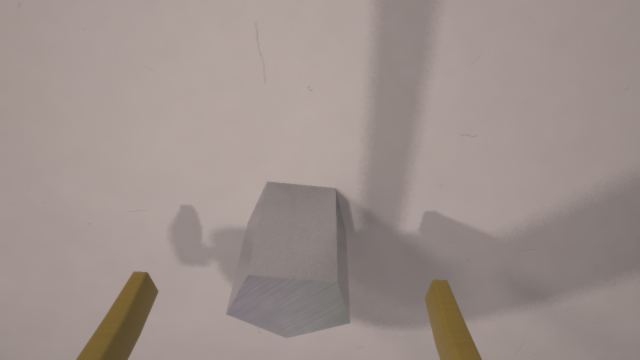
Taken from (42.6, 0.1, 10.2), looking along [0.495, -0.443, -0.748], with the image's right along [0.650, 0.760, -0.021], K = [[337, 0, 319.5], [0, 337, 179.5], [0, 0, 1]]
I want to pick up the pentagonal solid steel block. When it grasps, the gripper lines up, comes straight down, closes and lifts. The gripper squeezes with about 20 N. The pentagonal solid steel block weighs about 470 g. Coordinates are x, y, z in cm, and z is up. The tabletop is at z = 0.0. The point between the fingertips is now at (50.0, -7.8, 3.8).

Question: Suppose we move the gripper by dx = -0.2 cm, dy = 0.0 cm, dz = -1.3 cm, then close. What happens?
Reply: It's held firmly, and lifts cleanly.

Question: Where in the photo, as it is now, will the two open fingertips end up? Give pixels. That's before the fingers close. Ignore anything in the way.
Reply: (162, 249) and (418, 256)

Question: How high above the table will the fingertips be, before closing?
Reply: 2.5 cm

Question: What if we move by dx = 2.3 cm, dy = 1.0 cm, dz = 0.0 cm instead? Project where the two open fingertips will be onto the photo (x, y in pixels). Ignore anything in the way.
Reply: (223, 299) and (483, 306)
